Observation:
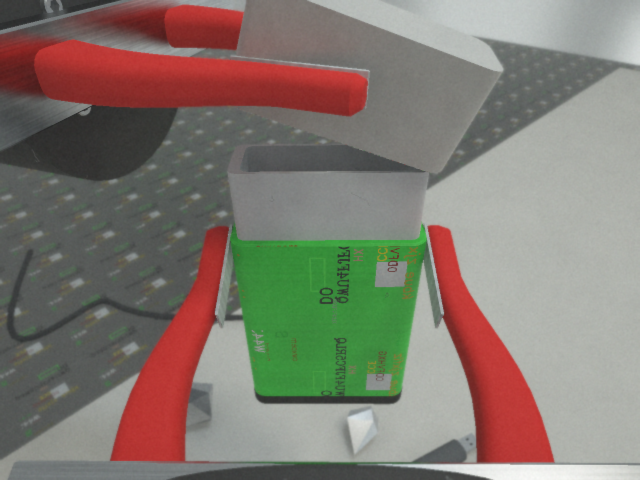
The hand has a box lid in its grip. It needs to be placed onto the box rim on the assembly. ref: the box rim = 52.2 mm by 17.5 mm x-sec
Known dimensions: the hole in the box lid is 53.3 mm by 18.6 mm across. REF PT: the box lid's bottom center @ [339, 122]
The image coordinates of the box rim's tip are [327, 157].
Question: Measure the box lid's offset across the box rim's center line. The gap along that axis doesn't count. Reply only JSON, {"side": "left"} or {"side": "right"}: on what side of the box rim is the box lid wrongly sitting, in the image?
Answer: {"side": "right"}
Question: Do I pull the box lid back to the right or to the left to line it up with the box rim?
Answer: left
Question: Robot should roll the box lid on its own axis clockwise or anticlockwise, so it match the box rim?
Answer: anticlockwise
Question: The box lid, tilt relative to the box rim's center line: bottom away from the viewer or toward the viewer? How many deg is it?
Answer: away, 6 deg
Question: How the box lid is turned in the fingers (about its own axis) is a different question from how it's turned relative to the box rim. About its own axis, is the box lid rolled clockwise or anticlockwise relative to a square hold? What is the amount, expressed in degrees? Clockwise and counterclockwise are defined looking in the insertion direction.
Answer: anticlockwise, 13 deg
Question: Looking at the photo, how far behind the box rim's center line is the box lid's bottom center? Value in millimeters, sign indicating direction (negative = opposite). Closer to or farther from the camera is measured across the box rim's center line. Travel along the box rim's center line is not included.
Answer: 1
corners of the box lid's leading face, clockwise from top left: [242, 69], [434, 136], [443, 178], [223, 104]
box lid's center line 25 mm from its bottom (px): [378, 23]
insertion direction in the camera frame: [0.01, 0.80, 0.60]
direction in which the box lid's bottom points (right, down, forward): [-0.31, 0.69, 0.65]
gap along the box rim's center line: 10 mm
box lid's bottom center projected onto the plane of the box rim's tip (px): [339, 156]
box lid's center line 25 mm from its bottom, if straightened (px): [341, 14]
